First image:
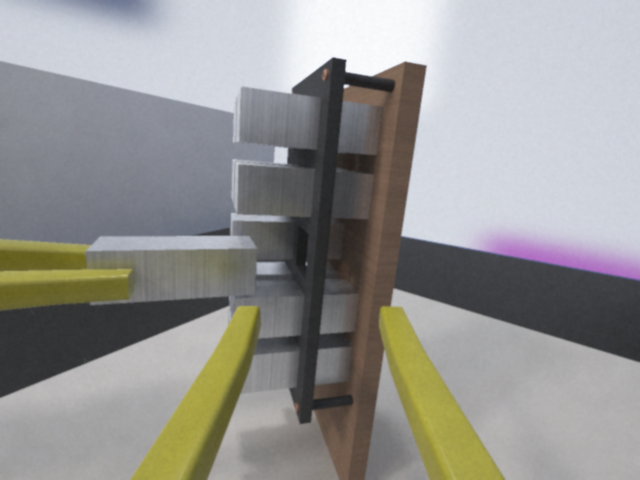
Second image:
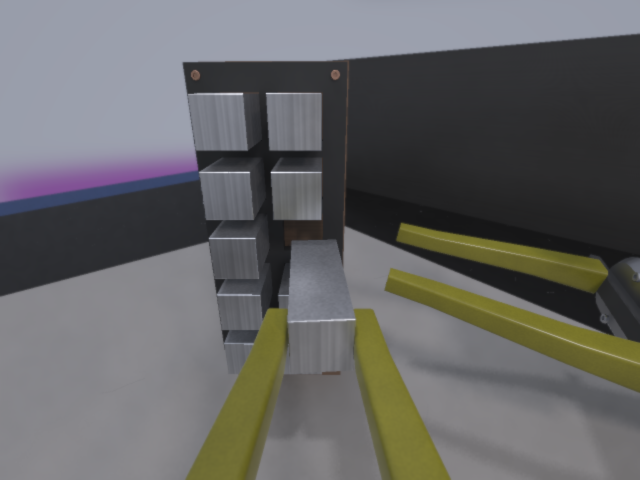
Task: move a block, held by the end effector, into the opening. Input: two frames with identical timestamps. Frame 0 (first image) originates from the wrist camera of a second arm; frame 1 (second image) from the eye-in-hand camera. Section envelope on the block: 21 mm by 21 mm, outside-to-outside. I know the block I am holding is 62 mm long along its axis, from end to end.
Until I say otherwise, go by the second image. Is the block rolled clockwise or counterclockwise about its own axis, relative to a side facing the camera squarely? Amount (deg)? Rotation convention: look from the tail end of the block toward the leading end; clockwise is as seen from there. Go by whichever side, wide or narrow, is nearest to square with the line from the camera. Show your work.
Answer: Across its leading end, its midline runs from (292, 260) to (335, 259)
Square to the camera, that would run from (292, 261) to (335, 257)
So it's rolled about 4° clockwise
Answer: 4 degrees clockwise
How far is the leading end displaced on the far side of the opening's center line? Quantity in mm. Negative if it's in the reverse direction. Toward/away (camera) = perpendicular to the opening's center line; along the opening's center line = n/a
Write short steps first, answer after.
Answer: The second image: leading end at (314, 259), opening at (302, 232)
The first image: leading end at (252, 263), opening at (302, 251)
Let g be the gap along the axis, d the offset away from the second image's camera, and s the offset to the right in the second image
s ≈ 7.2 mm
In the second image it looks 12.2 mm out along the axis: 0.38 g + 0.92 d - 0.05 s = 12.2
In the first image it looks 22.7 mm out along the axis: 0.97 g + 0.1 d - 0.23 s = 22.7
Solving: g = 24.8 mm, d = 3.4 mm
Answer: 3.4
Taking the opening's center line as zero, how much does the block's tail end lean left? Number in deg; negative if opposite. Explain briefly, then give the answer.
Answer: Leading end at (314, 259)
50 mm back along its center line: (319, 324)
If it were straight, that would be at (310, 324)
The difference has a component of 9.1 px right
At about 2.84 px/mm, that's 9.1 / 2.84 = 3.2 mm
Its tail end leans asin(3.2 / 50) = 4° that way, so its leading end points left
Answer: -4
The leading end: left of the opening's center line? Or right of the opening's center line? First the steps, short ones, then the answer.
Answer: Leading end at (314, 259), opening at (302, 232)
Gap along the axis ≈ 24.8 mm
Pushed straight in, it lands at (315, 239)
Its miss has a component of 13.1 px right
Scale that way ≈ 1.81 px/mm
Offset = 13.1 / 1.81 = 7.2 mm
Answer: right
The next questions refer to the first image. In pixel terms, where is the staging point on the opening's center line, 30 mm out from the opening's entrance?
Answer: (240, 250)
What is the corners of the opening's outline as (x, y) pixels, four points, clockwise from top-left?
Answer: (298, 224), (309, 235), (305, 279), (295, 264)
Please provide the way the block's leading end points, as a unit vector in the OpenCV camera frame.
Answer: [0.94, 0.00, 0.35]
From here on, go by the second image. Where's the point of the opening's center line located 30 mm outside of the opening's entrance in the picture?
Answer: (299, 256)
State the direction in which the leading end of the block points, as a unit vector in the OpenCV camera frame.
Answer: [-0.05, -0.40, 0.91]
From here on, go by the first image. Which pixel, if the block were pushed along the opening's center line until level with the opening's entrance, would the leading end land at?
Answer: (304, 263)
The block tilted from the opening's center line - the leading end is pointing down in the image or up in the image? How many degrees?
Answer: 1 degree up
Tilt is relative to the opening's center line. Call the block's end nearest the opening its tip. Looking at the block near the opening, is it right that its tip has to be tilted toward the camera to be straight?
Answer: Yes
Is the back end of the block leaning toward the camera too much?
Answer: Yes
